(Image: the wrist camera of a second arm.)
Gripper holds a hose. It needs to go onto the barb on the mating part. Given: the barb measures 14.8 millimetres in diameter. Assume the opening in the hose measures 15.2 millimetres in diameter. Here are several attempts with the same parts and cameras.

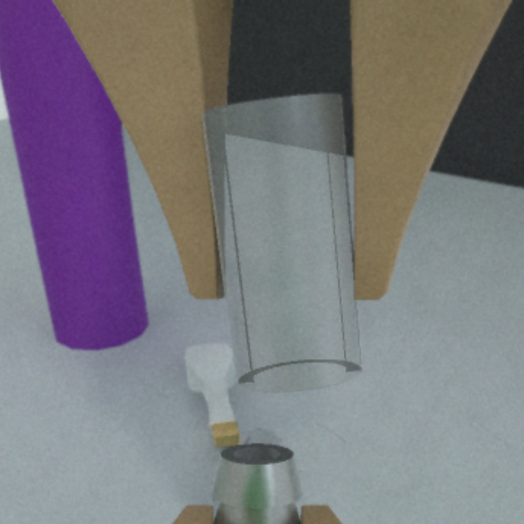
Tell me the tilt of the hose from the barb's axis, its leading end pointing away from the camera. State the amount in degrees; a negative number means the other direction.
+3
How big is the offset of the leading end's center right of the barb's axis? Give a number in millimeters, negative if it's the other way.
+6.6
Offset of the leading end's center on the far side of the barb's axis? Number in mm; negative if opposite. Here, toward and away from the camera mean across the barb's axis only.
+3.6
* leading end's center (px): [299, 374]
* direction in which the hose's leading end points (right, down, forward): [0.12, 0.95, 0.29]
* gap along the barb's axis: 12.0 mm

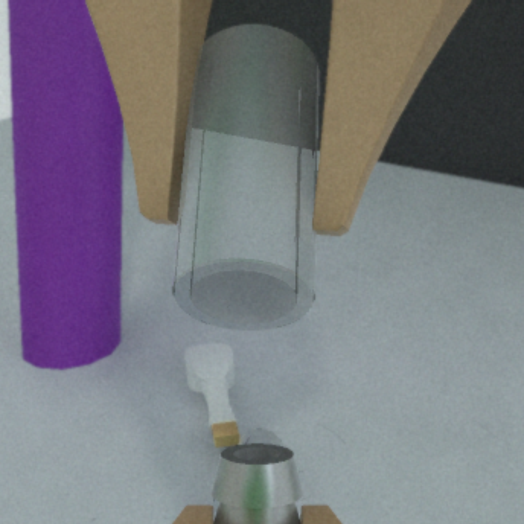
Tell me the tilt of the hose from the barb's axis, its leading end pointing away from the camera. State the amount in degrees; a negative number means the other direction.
-35
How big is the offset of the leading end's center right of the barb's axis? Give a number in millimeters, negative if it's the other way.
-2.0
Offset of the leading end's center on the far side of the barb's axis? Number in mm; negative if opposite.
-7.4
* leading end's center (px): [243, 298]
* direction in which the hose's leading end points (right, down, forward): [-0.04, 0.93, -0.36]
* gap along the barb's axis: 25.1 mm

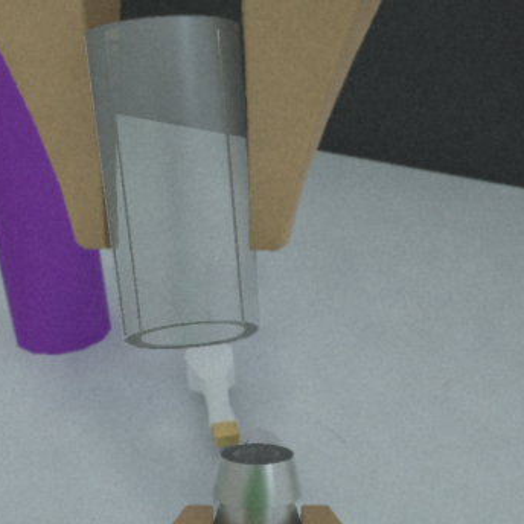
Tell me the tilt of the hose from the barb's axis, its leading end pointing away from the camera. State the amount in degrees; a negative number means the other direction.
+3
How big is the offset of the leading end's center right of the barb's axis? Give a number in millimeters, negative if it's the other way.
-9.6
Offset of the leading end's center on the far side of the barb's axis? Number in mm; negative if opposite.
-4.6
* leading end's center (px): [193, 333]
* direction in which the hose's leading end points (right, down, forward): [0.08, 0.95, 0.29]
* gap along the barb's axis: 19.8 mm

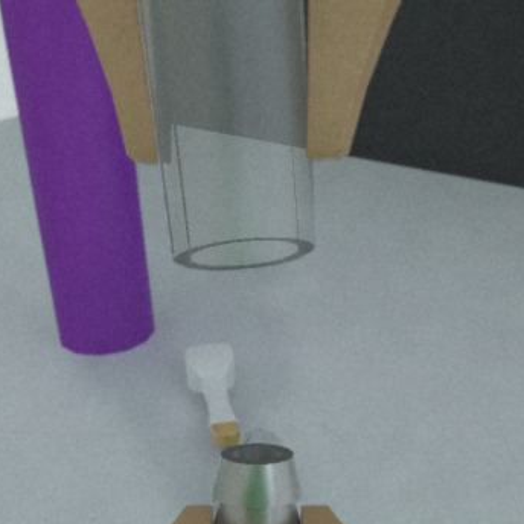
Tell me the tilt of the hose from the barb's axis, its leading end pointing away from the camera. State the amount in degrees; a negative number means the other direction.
+10
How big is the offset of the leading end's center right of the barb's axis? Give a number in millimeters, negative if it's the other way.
-1.8
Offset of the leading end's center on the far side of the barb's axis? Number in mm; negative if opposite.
-8.1
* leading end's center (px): [244, 252]
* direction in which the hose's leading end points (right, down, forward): [0.09, 0.91, 0.40]
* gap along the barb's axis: 31.6 mm

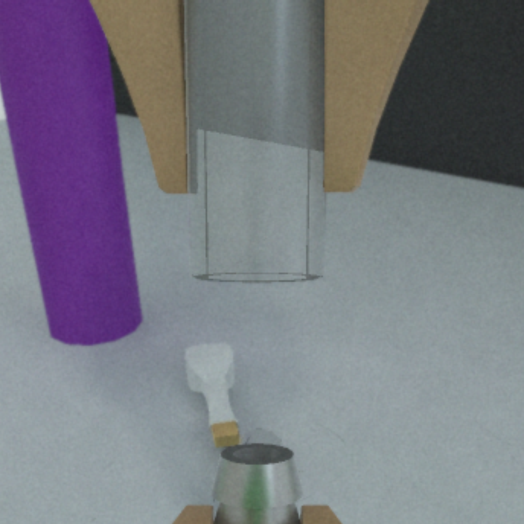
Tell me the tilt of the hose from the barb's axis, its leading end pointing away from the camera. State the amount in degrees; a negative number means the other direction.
0
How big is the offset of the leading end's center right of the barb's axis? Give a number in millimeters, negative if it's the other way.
0.0
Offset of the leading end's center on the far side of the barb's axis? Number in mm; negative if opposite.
0.0
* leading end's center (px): [257, 277]
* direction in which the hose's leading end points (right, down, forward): [0.00, 0.97, 0.24]
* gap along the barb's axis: 27.6 mm

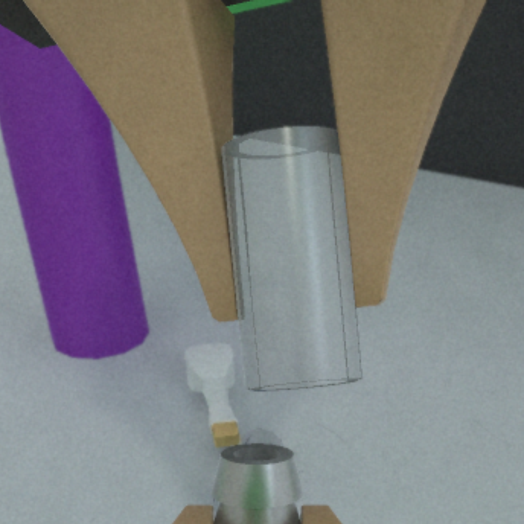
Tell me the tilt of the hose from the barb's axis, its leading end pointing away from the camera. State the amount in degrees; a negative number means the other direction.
-9
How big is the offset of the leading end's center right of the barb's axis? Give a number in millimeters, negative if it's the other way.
+7.7
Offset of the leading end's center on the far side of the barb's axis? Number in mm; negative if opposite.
+12.9
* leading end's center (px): [304, 384]
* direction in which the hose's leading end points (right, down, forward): [0.10, 0.99, 0.09]
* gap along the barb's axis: 8.5 mm

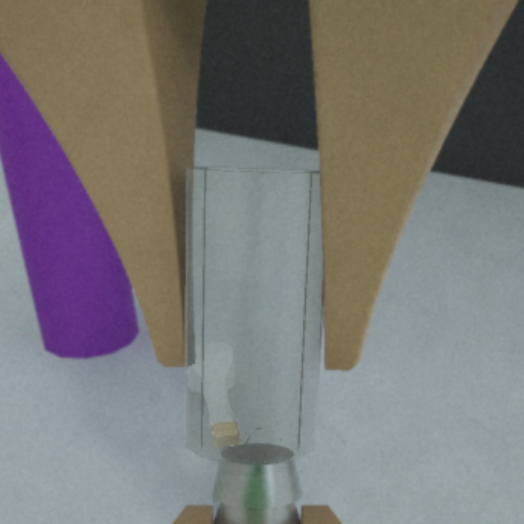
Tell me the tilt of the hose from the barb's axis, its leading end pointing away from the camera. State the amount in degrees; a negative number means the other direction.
+1
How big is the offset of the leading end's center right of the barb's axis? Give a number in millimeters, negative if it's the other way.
-1.1
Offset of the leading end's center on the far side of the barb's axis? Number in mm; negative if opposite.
-2.8
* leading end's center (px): [250, 443]
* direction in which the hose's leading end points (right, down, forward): [-0.03, 0.96, 0.27]
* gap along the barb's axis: 2.4 mm
